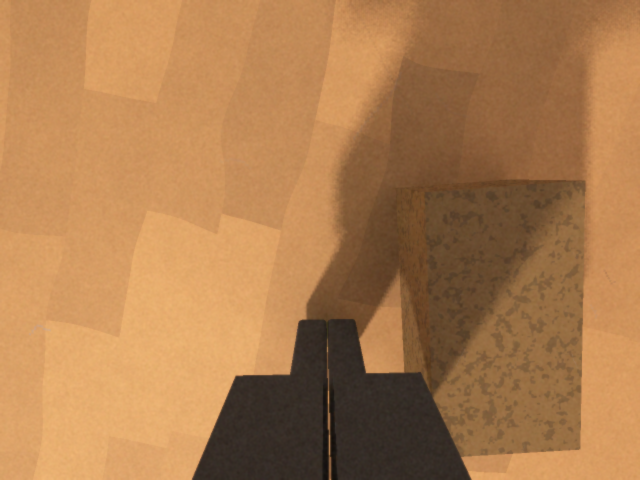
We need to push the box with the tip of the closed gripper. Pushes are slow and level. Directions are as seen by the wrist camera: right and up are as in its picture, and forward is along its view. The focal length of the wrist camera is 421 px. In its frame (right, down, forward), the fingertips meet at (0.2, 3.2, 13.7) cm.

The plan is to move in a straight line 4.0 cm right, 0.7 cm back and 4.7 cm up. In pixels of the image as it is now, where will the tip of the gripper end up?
(457, 189)

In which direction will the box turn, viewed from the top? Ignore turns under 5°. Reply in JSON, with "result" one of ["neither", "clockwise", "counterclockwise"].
{"result": "clockwise"}

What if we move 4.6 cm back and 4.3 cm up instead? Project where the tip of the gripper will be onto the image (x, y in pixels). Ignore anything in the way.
(330, 186)
